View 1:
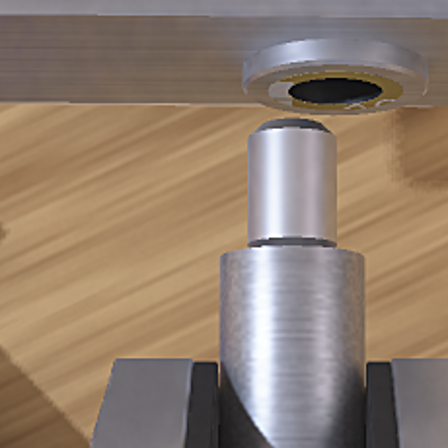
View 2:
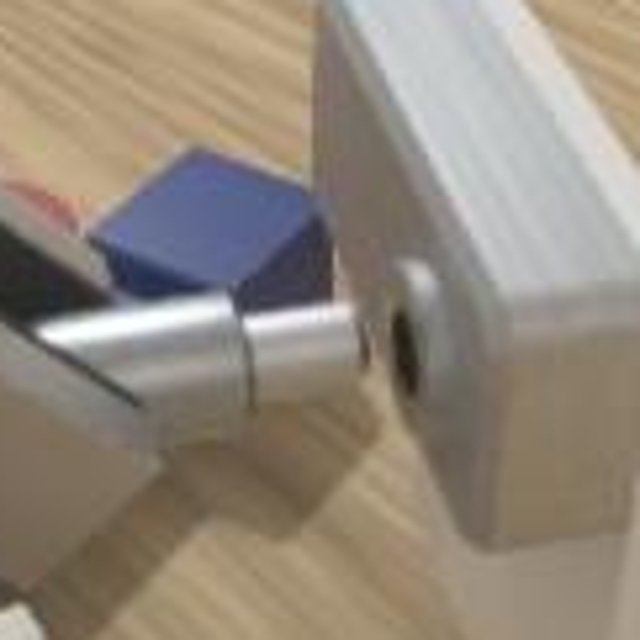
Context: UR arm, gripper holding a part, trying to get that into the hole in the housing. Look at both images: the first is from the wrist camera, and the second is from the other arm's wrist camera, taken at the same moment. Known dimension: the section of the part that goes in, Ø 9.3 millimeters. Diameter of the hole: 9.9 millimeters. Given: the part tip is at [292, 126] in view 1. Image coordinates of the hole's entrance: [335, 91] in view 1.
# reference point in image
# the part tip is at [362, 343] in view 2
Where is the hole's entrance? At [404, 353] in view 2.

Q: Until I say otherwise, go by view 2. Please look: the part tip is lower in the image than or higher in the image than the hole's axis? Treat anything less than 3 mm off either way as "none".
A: none
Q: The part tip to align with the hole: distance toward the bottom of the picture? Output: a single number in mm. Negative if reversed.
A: +1.8
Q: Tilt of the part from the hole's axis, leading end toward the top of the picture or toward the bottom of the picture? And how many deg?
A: 0°
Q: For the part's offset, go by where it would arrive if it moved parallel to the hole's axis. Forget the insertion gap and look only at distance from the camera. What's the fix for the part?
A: Move it toward the camera.
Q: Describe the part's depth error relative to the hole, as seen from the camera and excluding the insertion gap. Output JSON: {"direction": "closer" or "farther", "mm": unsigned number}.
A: {"direction": "farther", "mm": 4.4}
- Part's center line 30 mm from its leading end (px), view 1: [292, 413]
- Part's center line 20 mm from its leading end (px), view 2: [176, 371]
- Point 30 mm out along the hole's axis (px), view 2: [120, 397]
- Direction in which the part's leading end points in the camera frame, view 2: [0.96, -0.16, 0.25]
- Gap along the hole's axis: 3.3 mm
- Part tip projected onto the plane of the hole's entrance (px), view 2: [392, 338]
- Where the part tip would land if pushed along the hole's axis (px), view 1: [292, 95]
